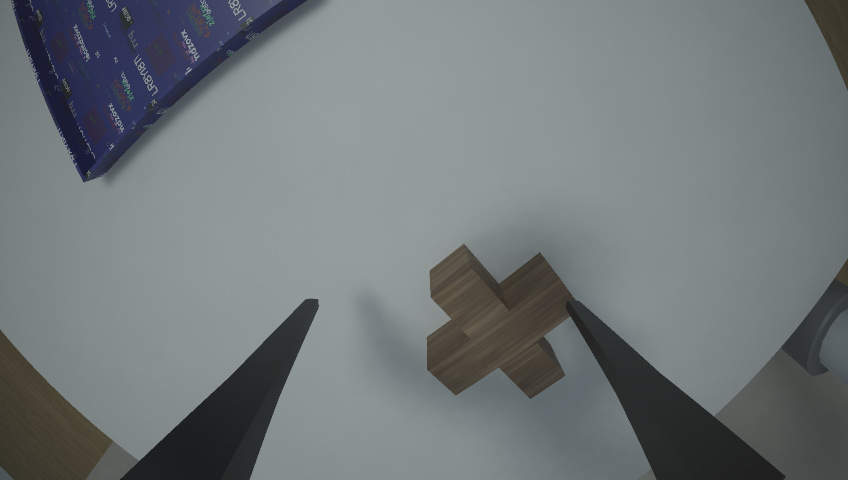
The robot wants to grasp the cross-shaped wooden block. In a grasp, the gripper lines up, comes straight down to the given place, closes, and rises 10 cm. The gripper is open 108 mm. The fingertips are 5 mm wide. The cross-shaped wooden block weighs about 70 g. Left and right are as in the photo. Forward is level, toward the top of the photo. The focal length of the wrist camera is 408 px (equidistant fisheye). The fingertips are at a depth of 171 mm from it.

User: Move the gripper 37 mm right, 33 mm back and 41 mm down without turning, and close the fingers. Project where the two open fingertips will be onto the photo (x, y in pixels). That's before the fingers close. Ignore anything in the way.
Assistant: (407, 321) and (594, 318)

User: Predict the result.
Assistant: It's held firmly, and lifts cleanly.

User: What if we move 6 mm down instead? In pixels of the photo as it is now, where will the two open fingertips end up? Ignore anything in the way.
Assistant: (321, 296) and (562, 297)

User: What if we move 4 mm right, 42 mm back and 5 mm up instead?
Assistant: (335, 386) and (562, 384)

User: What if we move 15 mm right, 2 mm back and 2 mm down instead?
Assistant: (353, 305) and (593, 304)

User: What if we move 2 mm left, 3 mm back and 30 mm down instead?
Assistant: (329, 280) and (543, 282)

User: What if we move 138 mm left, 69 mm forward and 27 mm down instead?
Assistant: (94, 155) and (259, 140)

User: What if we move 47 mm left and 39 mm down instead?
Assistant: (252, 266) and (453, 270)

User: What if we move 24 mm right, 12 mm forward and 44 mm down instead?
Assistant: (381, 242) and (584, 244)
